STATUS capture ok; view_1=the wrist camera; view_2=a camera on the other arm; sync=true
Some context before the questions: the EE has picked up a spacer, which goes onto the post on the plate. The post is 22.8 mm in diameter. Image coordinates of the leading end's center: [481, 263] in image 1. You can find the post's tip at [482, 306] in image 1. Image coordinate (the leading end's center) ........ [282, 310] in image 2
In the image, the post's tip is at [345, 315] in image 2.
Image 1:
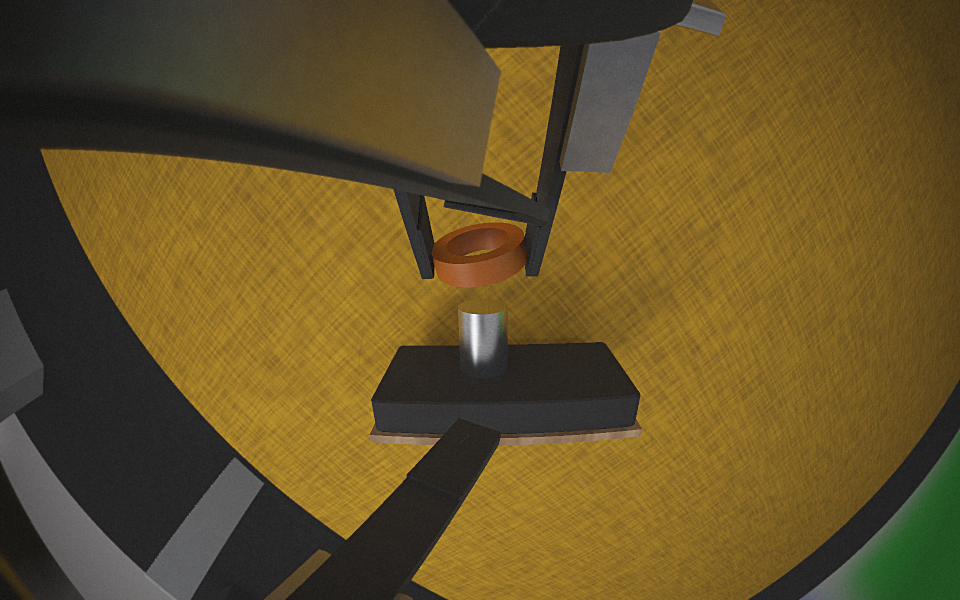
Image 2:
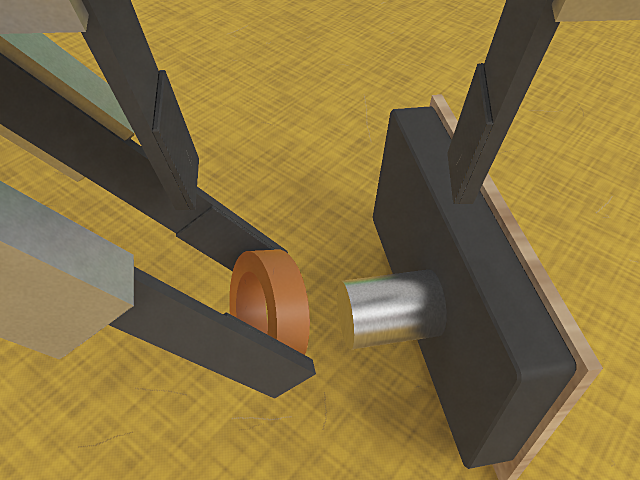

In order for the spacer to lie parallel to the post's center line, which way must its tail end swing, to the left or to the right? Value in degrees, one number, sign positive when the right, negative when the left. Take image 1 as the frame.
10
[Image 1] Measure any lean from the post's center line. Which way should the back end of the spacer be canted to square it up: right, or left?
It should be canted right.
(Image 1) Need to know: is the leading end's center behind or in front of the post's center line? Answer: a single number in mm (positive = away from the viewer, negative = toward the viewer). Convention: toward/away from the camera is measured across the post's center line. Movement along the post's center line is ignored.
-7.3
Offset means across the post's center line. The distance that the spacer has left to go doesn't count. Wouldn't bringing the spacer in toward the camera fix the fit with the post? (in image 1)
No
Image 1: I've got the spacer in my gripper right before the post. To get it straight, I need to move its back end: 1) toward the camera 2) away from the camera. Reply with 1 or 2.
2
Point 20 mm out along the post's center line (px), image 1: [482, 262]
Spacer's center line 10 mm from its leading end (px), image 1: [477, 242]
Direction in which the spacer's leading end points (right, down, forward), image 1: [0.19, 0.83, 0.53]
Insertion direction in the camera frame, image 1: [0.02, 0.96, 0.29]
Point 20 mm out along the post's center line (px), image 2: [285, 323]
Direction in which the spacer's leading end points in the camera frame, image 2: [0.88, -0.04, 0.48]
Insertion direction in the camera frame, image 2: [0.98, -0.11, 0.18]
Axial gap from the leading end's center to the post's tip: 21.2 mm
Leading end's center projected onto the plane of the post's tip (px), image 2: [347, 301]
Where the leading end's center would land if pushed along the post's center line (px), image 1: [482, 311]
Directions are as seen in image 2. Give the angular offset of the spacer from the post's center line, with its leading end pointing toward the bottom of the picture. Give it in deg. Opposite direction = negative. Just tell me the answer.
1
